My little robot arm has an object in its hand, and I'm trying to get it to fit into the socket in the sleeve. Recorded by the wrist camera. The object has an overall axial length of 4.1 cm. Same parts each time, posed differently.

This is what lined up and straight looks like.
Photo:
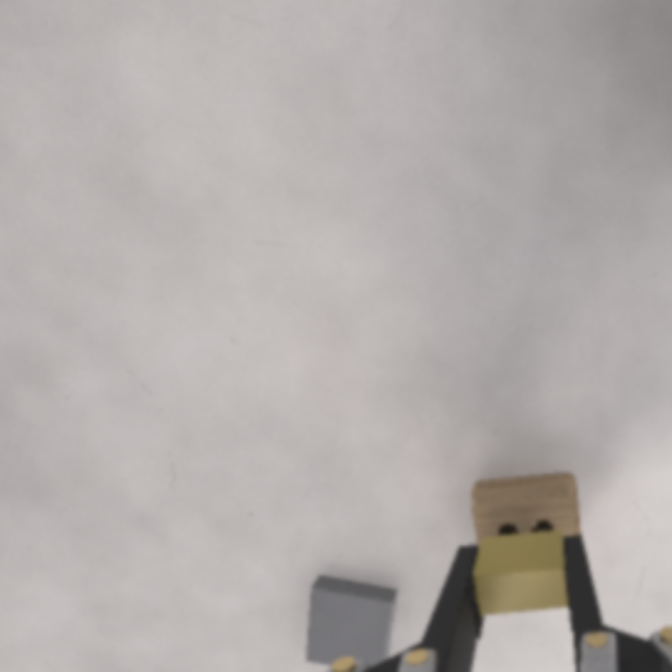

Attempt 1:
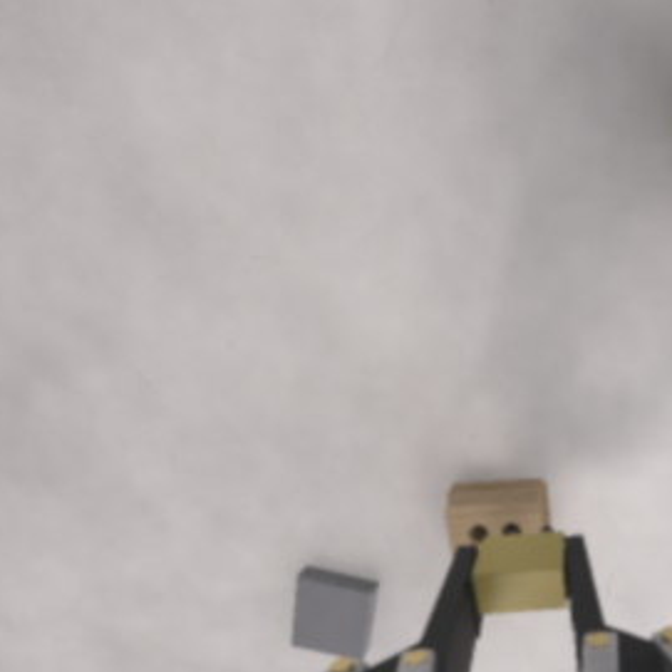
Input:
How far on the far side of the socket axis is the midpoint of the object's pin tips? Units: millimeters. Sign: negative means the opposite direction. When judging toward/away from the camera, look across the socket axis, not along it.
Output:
-9

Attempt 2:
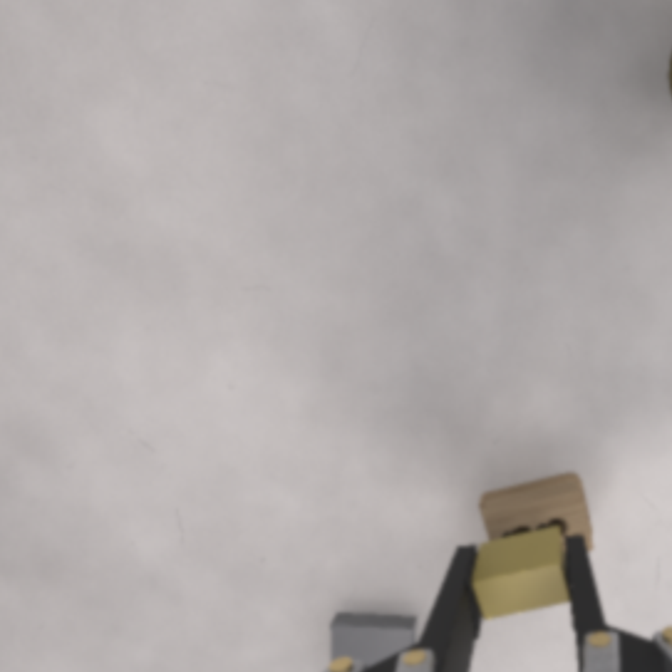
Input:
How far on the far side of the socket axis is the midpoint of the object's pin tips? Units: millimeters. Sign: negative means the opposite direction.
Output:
-1

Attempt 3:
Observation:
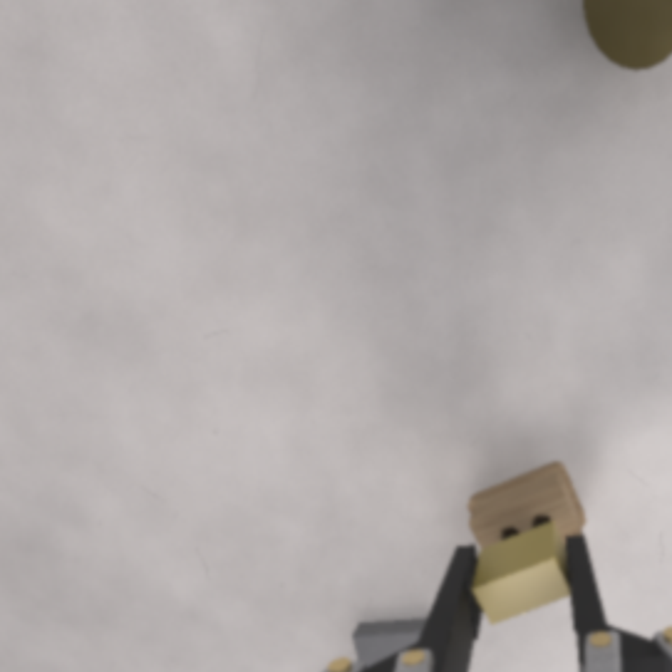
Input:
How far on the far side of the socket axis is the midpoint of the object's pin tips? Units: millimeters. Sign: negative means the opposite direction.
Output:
0

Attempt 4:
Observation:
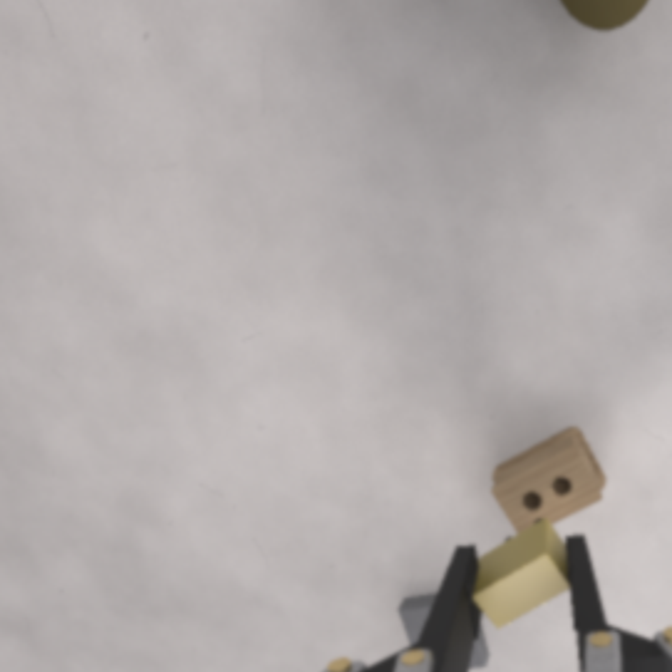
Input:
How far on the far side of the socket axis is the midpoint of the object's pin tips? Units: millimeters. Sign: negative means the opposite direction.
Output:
10

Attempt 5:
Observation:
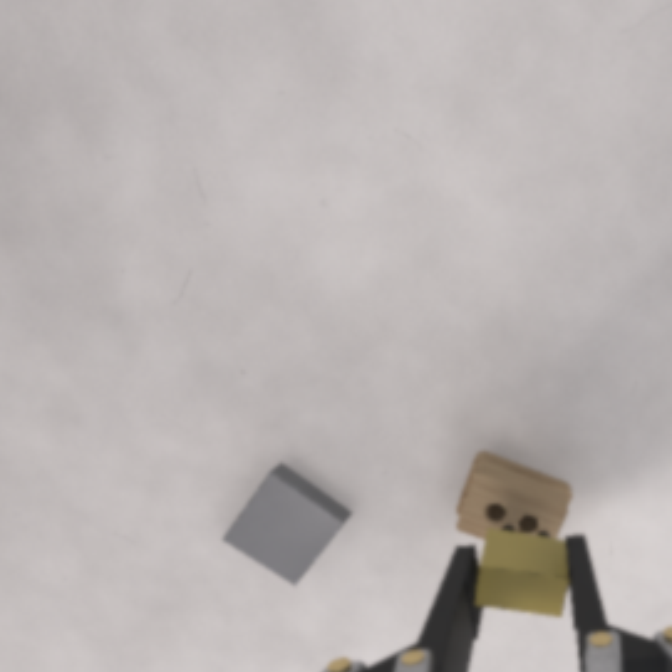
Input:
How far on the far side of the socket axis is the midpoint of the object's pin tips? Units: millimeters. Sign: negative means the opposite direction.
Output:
2

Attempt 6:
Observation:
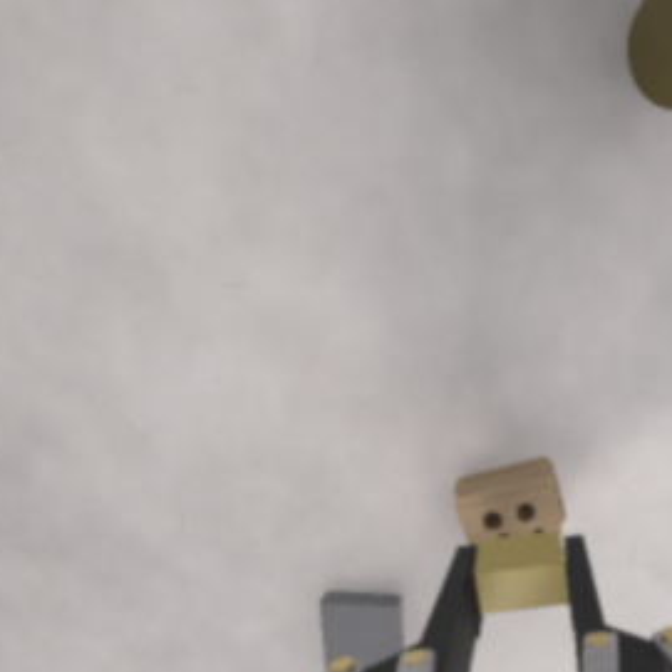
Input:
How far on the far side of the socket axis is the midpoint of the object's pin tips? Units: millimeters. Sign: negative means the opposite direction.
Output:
3

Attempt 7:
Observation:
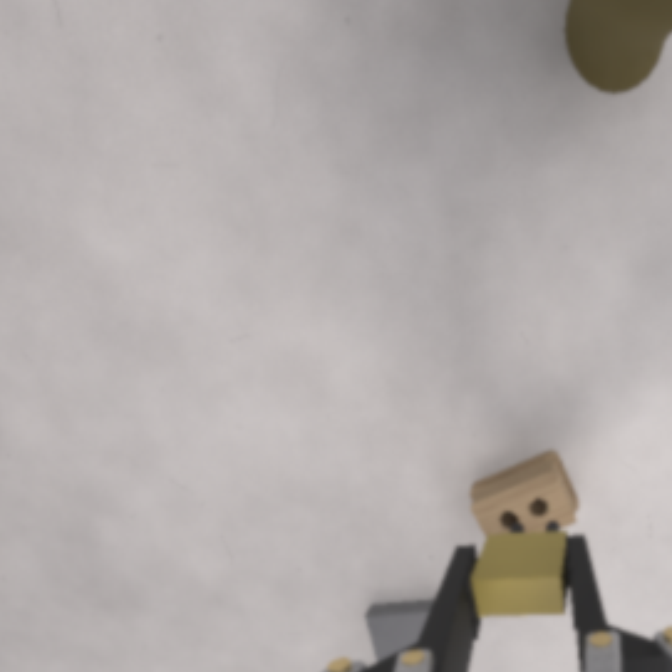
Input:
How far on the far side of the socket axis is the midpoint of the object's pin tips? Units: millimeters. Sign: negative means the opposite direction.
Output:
-4
